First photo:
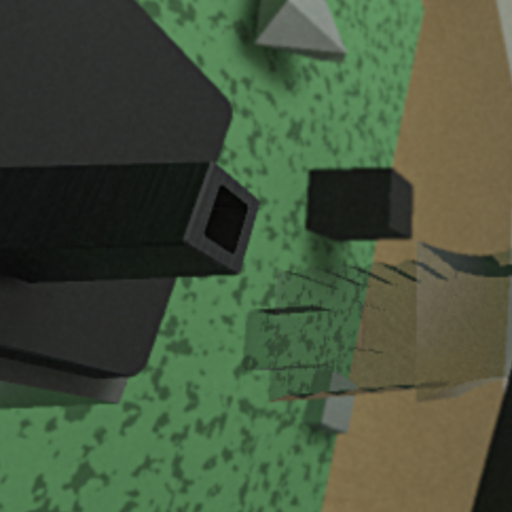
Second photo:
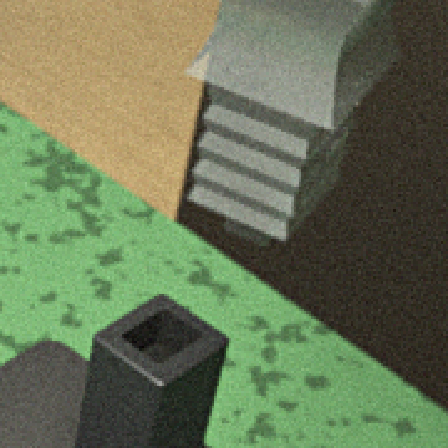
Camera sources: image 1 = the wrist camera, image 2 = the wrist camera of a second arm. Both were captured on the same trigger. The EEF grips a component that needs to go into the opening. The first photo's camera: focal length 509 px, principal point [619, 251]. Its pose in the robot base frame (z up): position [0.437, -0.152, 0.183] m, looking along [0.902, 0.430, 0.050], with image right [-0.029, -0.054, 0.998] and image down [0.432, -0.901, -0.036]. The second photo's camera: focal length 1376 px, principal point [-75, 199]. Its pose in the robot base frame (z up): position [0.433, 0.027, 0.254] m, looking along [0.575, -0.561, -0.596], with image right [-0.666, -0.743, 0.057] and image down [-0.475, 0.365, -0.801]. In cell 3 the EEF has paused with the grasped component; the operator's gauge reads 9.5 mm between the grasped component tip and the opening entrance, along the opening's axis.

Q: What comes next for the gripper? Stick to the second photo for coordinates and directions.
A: Swing the component's rear end 2° farther from the camera, pivoting on its tip. Turn it 11° clockwise, as seen from its rear end. Shift the component 9.7 mm left and 19.7 mm closer to the camera. Then push it straight in.
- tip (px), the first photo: [258, 341]
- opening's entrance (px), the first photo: [227, 219]
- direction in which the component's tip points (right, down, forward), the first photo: [-1.00, 0.08, -0.06]
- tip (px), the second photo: [256, 223]
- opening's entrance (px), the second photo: [162, 335]
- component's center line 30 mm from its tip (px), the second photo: [295, 56]
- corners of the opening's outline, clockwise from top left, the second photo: [119, 336], [164, 307], [205, 335], [160, 365]
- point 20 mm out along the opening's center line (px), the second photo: [185, 228]
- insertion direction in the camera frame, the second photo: [-0.06, 0.80, 0.60]
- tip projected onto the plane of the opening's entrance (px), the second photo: [244, 271]
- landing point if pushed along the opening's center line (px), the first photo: [196, 344]

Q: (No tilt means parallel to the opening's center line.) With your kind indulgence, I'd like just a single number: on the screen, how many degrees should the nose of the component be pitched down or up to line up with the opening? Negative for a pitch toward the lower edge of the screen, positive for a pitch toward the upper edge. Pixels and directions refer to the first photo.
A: +2°

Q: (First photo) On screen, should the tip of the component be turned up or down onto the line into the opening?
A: up
